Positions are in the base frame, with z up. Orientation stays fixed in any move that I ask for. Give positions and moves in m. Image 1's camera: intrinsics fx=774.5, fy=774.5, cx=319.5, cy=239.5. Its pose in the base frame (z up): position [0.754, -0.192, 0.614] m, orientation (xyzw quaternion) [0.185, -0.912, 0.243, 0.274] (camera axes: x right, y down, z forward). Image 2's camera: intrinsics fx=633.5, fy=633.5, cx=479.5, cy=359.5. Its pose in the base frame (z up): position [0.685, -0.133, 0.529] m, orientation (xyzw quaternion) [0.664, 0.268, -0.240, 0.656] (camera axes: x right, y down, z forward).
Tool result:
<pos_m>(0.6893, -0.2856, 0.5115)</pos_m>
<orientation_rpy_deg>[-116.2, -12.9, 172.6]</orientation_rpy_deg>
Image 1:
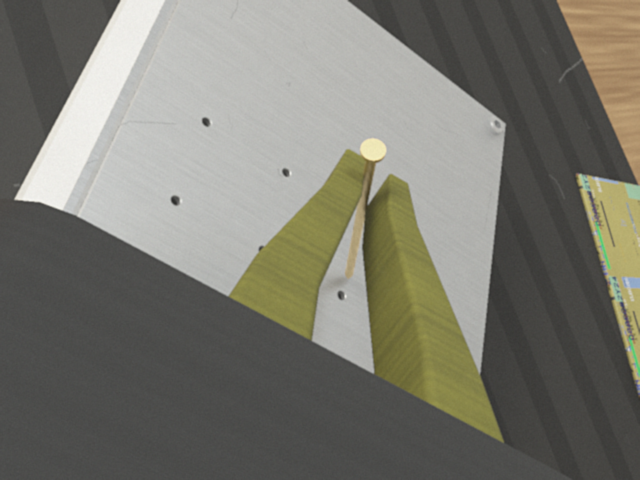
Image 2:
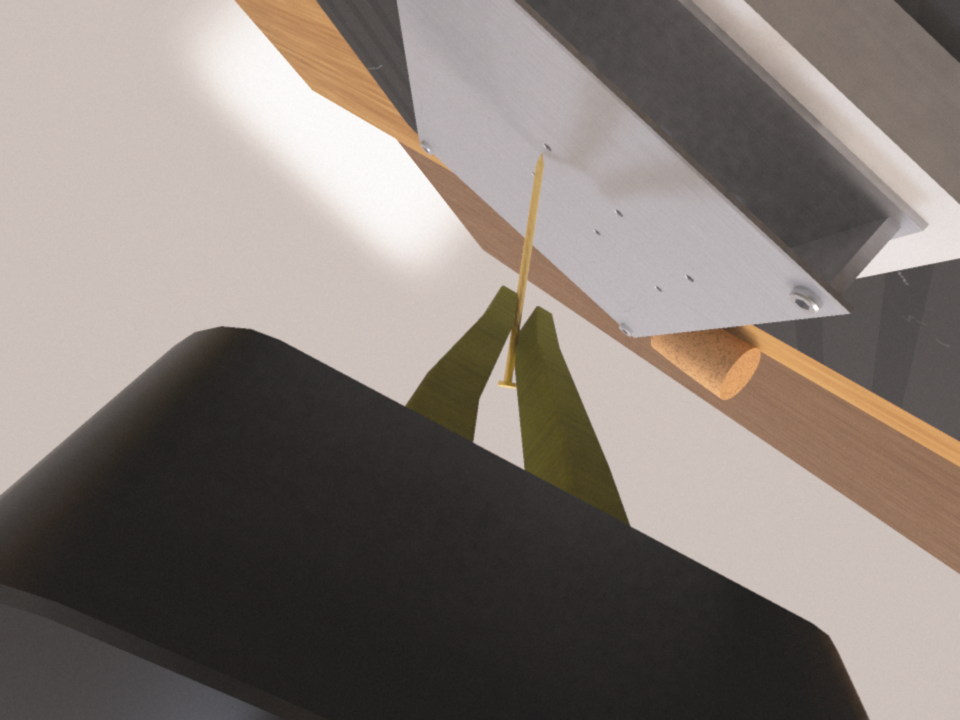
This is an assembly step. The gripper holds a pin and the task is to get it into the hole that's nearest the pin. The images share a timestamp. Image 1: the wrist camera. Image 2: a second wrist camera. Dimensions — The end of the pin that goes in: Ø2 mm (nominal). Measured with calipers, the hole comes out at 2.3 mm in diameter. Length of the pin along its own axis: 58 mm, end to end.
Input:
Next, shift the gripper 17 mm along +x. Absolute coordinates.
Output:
(0.7063, -0.2856, 0.5115)

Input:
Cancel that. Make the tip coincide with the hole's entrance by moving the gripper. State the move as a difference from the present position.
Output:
(0.0006, 0.0050, -0.0002)

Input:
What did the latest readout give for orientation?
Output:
[-116.2, -12.9, 172.6]
